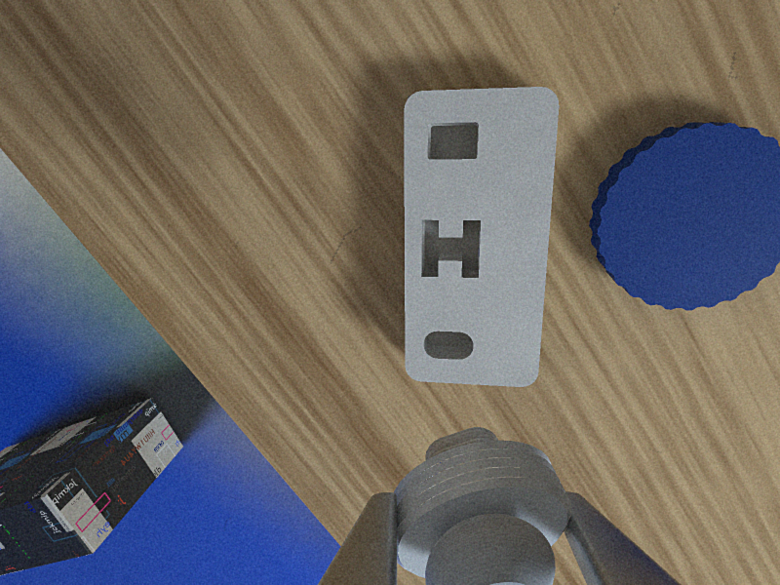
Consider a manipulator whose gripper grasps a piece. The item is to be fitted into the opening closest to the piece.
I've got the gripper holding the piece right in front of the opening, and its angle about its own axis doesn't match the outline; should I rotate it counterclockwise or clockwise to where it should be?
Rotate it 20° clockwise.
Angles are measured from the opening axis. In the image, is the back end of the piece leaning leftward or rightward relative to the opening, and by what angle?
Rightward, 8°
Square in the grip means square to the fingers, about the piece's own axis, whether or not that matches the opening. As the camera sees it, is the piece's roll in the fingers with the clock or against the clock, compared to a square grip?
against the clock
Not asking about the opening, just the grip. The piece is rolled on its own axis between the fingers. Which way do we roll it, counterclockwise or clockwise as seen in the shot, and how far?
Clockwise, 20°
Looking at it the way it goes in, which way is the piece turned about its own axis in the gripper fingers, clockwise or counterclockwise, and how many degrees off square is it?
20° counterclockwise
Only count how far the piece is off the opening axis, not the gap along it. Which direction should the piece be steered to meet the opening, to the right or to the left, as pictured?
It should be steered to the left.
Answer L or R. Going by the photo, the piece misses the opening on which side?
R
